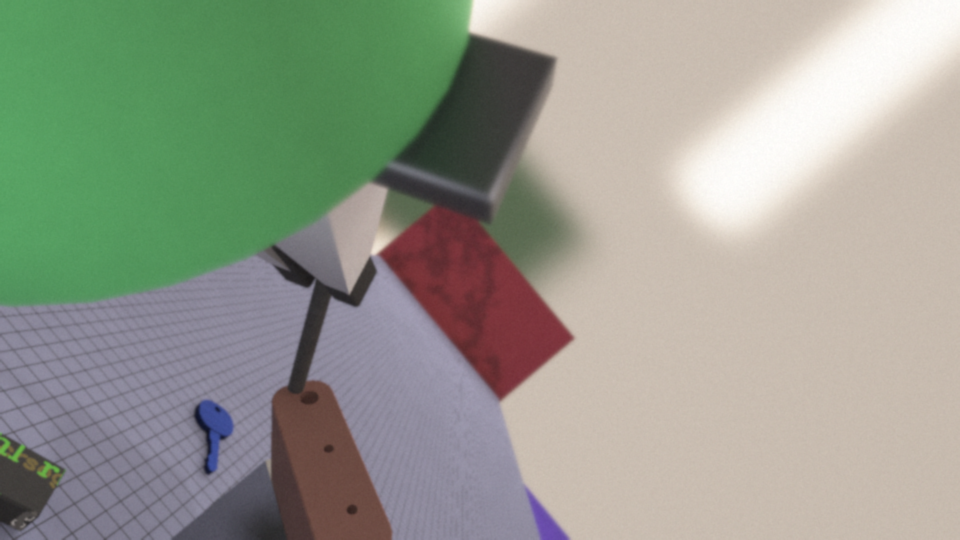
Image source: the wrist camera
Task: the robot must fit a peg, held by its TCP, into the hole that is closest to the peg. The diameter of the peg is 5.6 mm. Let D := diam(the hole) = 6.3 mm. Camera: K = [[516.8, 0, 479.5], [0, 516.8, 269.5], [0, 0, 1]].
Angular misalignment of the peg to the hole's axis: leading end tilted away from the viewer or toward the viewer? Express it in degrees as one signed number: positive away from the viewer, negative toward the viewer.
5.5
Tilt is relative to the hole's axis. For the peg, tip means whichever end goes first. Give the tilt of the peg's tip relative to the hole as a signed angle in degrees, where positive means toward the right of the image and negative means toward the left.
-8.0°
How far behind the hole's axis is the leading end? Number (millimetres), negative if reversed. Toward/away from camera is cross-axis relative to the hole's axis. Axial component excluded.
3.1
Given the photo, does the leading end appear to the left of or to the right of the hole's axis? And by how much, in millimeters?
4.6 mm left
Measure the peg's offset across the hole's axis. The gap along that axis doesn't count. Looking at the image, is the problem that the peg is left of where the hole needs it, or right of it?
It's left of it.
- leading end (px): [295, 387]
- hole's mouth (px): [309, 397]
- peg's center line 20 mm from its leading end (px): [306, 349]
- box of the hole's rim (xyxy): [299, 390, 318, 404]
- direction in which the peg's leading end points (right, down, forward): [-0.37, 0.75, 0.55]
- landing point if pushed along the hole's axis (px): [295, 391]
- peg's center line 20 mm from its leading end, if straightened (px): [297, 344]
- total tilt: 9.7°
